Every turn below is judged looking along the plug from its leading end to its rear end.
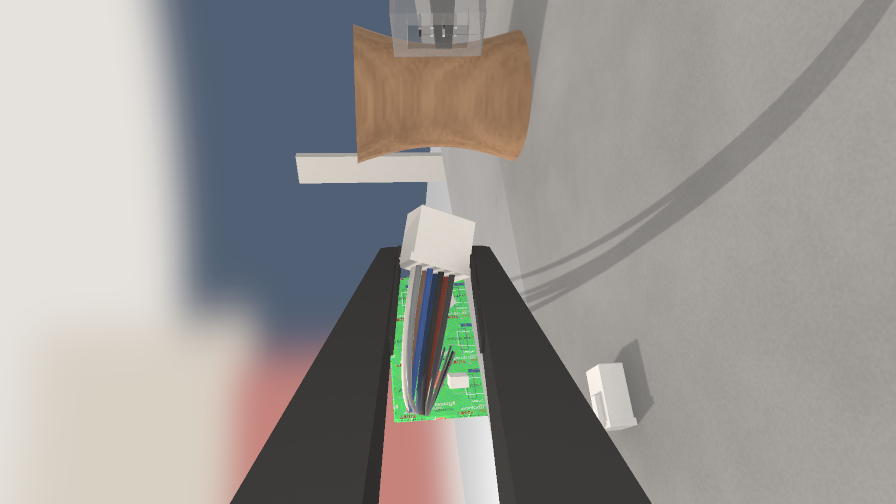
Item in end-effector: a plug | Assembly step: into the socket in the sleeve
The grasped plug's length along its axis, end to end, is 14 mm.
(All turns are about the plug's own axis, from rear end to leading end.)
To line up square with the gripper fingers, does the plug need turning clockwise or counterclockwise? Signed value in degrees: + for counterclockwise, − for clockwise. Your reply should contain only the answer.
-27.0
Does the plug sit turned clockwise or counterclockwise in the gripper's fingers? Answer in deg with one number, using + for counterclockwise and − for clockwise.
27.0
